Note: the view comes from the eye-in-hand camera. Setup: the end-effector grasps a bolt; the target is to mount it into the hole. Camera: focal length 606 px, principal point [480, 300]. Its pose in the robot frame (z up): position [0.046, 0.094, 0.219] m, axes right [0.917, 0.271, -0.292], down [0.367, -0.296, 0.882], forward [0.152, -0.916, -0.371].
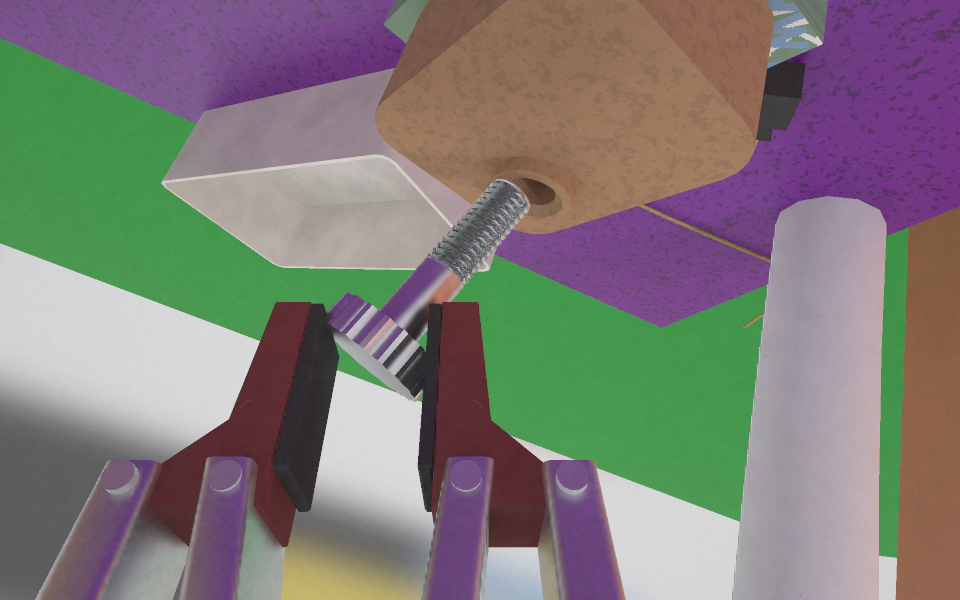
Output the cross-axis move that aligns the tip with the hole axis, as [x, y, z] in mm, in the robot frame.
[4.7, -4.4, 0.0]
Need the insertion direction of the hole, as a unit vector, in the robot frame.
[0.00, 0.00, -1.00]
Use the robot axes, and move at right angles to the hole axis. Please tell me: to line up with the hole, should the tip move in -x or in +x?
+x
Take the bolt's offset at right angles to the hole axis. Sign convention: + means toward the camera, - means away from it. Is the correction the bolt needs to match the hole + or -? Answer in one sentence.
The correction is -.
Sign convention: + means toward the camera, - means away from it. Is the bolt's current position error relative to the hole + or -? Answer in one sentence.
The error is +.
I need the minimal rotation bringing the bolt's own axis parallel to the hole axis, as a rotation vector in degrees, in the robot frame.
[-6, 19, 0]
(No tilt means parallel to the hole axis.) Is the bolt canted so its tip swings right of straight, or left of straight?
Right
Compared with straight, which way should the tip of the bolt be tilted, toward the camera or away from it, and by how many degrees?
Away from the camera, 3°
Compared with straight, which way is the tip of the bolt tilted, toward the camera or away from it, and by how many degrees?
Toward the camera, 3°
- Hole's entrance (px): [529, 198]
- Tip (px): [512, 194]
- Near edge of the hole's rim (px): [534, 185]
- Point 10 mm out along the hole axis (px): [517, 235]
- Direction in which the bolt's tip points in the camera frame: [0.61, -0.73, 0.30]
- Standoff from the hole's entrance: 3.6 mm
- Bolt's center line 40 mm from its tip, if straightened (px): [455, 366]
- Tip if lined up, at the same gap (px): [525, 211]
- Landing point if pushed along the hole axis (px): [517, 180]
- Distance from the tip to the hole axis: 6.4 mm
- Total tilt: 20°
